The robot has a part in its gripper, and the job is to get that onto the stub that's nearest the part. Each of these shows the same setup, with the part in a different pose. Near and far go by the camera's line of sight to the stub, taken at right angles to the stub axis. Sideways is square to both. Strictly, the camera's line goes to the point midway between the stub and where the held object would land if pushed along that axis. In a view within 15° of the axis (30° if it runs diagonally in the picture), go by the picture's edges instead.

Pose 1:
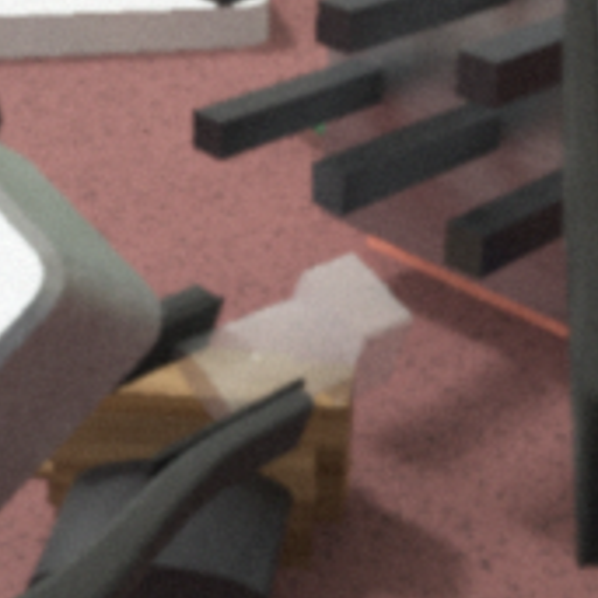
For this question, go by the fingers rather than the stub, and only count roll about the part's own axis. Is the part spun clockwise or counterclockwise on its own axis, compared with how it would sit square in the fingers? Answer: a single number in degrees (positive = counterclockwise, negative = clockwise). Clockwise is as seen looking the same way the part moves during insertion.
0
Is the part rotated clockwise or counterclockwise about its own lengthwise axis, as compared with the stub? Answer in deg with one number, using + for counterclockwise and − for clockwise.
-21
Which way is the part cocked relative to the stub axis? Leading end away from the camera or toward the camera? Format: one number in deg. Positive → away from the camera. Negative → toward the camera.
-4
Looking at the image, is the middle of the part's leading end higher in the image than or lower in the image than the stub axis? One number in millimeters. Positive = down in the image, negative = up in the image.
3
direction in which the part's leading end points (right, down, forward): [0.69, -0.24, 0.69]
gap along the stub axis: 31 mm

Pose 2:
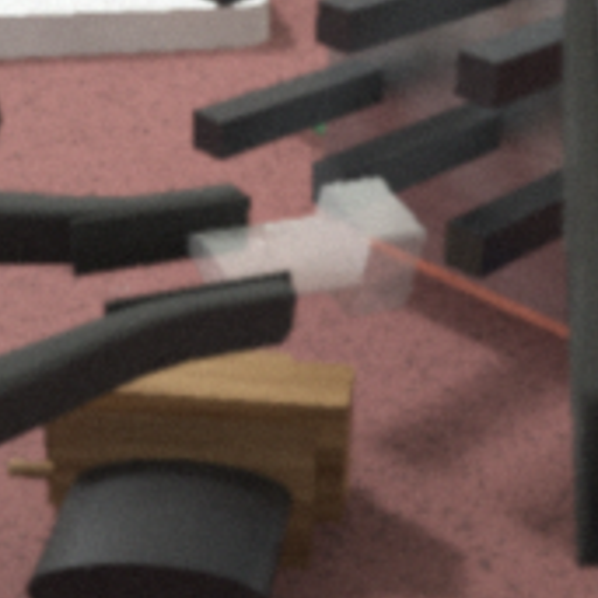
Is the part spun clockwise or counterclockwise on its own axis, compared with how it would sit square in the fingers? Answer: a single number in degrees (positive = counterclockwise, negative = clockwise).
2
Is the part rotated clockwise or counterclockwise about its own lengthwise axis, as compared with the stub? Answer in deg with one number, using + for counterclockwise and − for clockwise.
-12
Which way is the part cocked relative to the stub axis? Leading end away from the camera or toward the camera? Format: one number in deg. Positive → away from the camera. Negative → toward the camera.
-9
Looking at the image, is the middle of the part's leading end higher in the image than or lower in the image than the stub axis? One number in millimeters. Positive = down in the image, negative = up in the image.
-7
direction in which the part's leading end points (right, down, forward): [0.79, -0.09, 0.61]
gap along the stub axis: 21 mm
